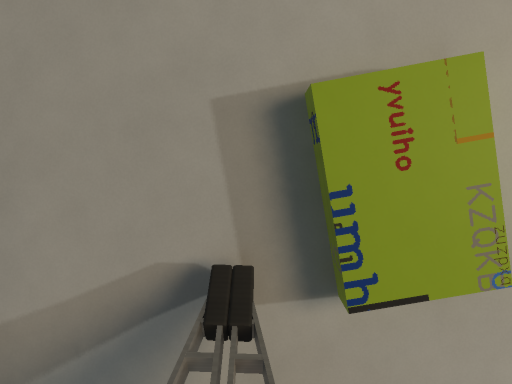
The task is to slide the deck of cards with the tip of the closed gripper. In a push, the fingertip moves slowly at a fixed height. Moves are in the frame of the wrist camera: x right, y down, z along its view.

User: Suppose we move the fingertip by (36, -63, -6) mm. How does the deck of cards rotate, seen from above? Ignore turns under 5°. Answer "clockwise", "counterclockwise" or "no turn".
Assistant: clockwise

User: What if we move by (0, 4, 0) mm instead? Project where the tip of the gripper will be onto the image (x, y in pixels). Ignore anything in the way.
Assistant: (232, 284)

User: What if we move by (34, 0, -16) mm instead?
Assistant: (327, 285)
